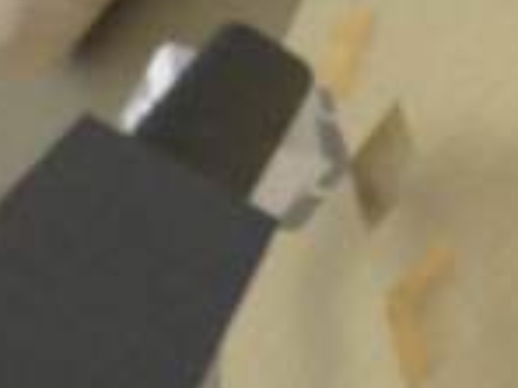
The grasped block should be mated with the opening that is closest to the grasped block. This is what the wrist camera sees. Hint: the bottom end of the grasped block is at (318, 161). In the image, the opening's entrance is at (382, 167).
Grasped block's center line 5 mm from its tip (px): (286, 154)
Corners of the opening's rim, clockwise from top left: (398, 97), (422, 172), (367, 238), (347, 163)
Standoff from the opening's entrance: 10 mm
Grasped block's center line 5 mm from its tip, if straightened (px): (286, 154)
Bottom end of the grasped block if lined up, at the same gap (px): (321, 153)
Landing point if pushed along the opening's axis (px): (379, 175)
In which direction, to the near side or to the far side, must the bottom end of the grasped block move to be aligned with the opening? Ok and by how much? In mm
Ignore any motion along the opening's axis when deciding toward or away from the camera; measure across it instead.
0 mm
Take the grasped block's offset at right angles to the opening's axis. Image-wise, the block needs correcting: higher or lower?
Higher
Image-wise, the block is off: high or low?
Low
